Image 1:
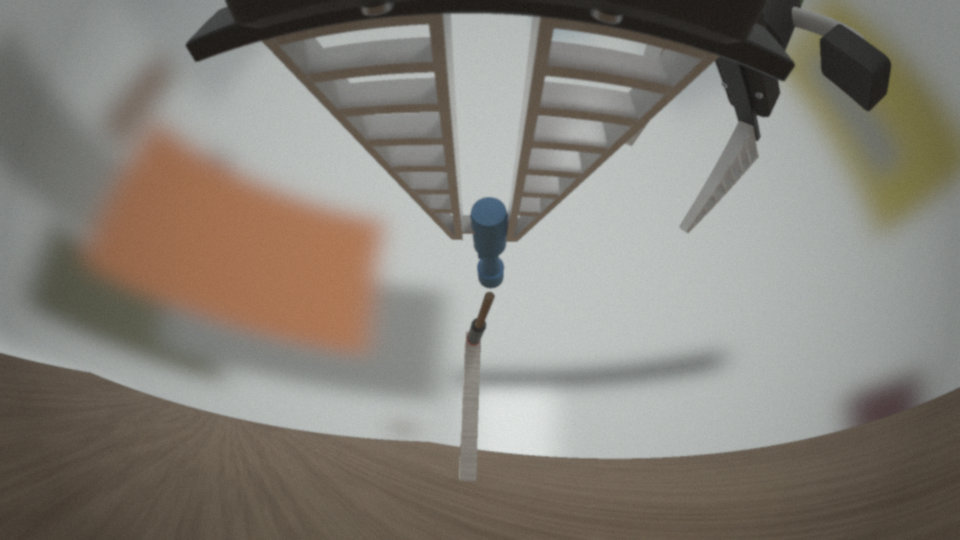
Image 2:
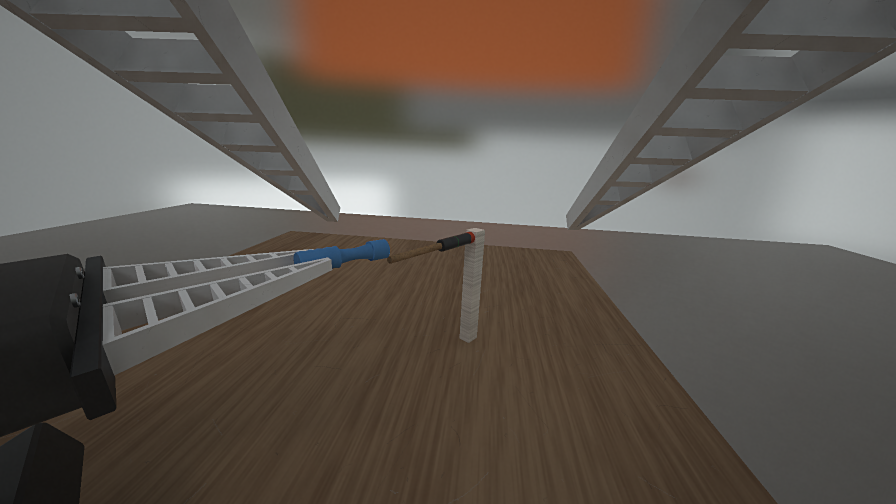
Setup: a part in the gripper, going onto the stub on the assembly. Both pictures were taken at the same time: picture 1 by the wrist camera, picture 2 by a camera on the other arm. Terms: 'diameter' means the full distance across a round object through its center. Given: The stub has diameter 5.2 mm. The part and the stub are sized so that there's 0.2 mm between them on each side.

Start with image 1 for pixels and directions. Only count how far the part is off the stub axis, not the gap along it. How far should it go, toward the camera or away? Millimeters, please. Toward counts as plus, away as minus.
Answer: +8.4 mm
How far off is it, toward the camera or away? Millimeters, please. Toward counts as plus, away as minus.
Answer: -8.4 mm
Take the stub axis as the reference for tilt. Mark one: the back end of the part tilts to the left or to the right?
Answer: left
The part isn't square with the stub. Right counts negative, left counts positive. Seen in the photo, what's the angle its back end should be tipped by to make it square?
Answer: -8°
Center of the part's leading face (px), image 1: (490, 277)
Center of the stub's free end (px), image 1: (489, 295)
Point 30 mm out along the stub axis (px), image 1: (499, 270)
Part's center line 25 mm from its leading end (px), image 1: (490, 252)
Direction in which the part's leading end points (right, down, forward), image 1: [0.04, 0.43, 0.90]
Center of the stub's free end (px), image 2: (388, 260)
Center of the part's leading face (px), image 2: (385, 248)
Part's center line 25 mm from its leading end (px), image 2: (349, 254)
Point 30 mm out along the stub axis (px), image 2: (350, 270)
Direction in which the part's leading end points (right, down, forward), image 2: [0.75, -0.16, 0.65]
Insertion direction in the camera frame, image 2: [0.65, -0.20, 0.74]
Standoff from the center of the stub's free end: 2.8 mm
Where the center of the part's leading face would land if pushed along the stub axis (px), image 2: (388, 247)
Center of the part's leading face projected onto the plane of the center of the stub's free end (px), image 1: (490, 279)
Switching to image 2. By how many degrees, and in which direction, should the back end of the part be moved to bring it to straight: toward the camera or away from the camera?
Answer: 7°, toward the camera
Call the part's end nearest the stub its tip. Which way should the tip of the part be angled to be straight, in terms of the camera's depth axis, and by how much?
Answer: Away from the camera, 7°
